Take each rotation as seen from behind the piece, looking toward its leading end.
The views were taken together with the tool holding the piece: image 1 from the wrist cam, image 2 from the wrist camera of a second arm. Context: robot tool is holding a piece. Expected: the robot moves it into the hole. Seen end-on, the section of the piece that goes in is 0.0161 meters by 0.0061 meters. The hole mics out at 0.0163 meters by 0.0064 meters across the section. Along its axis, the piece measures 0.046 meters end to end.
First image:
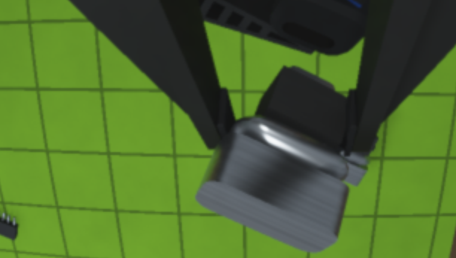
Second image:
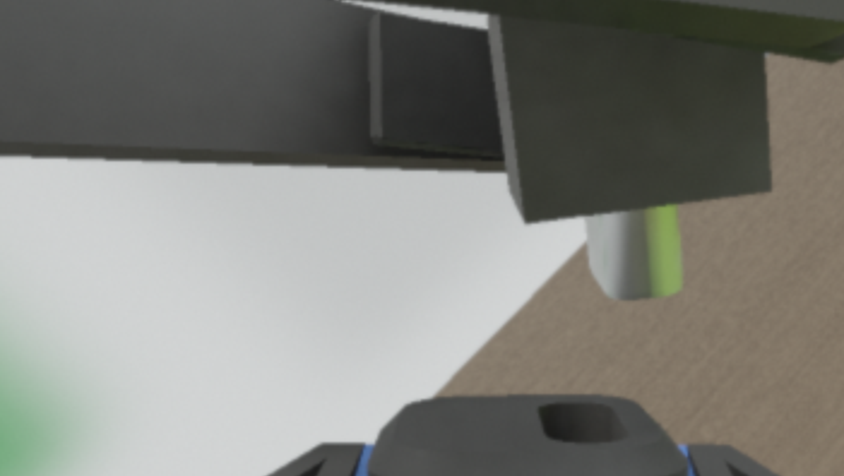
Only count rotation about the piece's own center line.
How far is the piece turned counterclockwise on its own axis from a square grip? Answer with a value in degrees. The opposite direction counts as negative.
-25
